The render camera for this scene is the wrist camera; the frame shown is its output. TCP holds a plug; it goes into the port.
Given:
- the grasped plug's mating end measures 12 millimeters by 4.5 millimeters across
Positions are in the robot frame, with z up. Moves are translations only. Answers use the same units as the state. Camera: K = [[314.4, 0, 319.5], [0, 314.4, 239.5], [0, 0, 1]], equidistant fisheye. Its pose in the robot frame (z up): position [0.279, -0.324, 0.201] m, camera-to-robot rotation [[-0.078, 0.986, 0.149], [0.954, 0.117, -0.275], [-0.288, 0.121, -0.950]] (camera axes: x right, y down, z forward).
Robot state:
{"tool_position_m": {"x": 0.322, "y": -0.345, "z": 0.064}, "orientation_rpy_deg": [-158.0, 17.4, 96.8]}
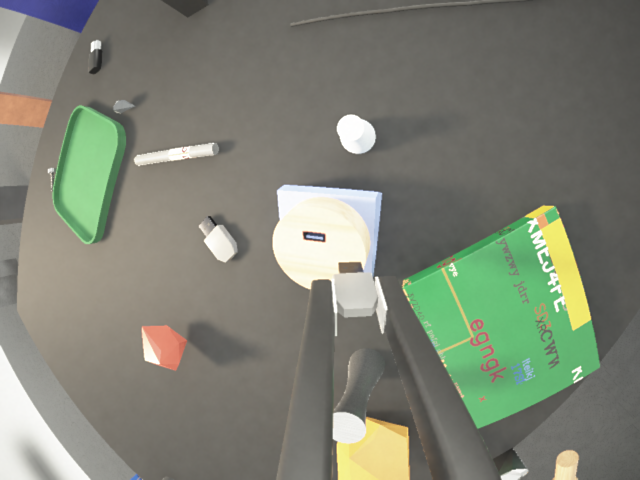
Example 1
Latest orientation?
[-158.0, 17.4, 96.8]
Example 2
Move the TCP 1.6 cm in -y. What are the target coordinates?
{"x": 0.322, "y": -0.361, "z": 0.064}
